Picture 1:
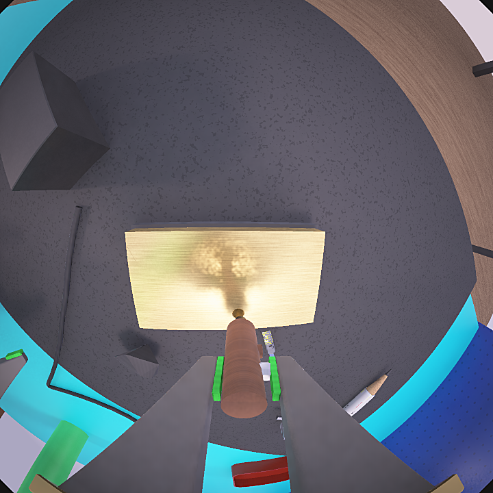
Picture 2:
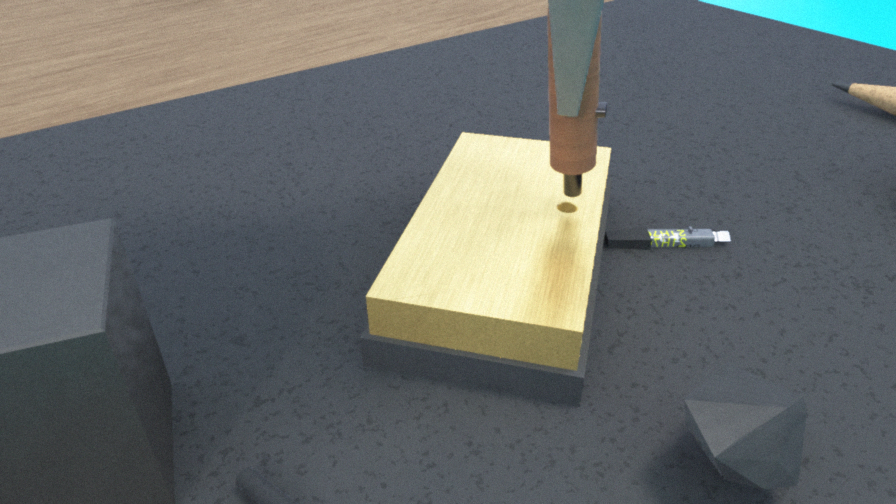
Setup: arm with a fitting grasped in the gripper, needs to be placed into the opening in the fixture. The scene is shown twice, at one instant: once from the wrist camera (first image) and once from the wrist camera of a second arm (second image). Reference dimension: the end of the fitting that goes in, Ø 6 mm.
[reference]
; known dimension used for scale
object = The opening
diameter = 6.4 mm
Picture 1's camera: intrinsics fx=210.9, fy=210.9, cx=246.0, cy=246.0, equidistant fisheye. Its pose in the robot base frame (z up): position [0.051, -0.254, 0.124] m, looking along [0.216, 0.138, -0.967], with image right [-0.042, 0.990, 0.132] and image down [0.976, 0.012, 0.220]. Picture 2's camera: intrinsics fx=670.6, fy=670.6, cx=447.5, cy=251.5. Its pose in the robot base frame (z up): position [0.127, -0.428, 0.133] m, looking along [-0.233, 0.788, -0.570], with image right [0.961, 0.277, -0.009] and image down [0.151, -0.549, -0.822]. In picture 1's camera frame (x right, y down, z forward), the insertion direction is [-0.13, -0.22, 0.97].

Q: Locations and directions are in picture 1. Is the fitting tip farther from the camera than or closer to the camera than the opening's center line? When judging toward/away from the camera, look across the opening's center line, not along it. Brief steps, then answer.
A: Picture 1: tip at [240, 320], opening at [238, 313]
Picture 2: tip at [572, 192], opening at [567, 207]
Let g be the gap along the axis, d the offset away from picture 1's camera, and s the offset to the right in picture 1
s ≈ 0.5 mm
In picture 1 it looks 3.7 mm out along the axis: 0.52 g + 0.85 d = 3.7
In picture 2 it looks 4.8 mm out along the axis: 0.86 g + 0.06 d + 0.5 s = 4.8
Solving: g = 5.2 mm, d = 1.2 mm
Final answer: farther
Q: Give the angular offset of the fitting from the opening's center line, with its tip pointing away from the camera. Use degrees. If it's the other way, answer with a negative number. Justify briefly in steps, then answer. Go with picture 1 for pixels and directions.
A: If it were straight, the fitting would be seen about 33° from end-on
It's seen about 28° from end-on
Its rear end leans 33 - 28 = 5° closer to the camera, so its tip points farther from the camera
Final answer: 5
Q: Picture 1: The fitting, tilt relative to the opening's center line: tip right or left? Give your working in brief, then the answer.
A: Tip at [240, 320]
50 mm back along its center line: [243, 389]
If it were straight, that would be at [256, 395]
The difference has a component of 11.6 px left
At about 3.01 px/mm, that's 11.6 / 3.01 = 3.9 mm
Its rear end leans asin(3.9 / 50) = 4° that way, so its tip points right
Final answer: right
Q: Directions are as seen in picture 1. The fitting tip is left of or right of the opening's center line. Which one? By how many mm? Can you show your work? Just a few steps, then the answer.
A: Tip at [240, 320], opening at [238, 313]
Gap along the axis ≈ 5.2 mm
Pushed straight in, it lands at [239, 315]
Its miss has a component of 0.9 px right
Scale that way ≈ 1.81 px/mm
Offset = 0.9 / 1.81 = 0.5 mm
Final answer: right, 0.5 mm
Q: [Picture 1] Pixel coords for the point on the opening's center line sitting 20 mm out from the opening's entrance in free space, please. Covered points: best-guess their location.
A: [242, 335]
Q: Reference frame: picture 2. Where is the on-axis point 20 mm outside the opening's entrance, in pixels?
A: [573, 149]
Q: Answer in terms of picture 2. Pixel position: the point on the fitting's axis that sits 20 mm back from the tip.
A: [573, 135]
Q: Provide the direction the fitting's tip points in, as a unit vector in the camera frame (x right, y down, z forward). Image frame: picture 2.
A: [0.11, 0.78, 0.62]
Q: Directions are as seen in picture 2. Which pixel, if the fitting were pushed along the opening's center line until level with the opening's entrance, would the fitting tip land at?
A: [571, 206]
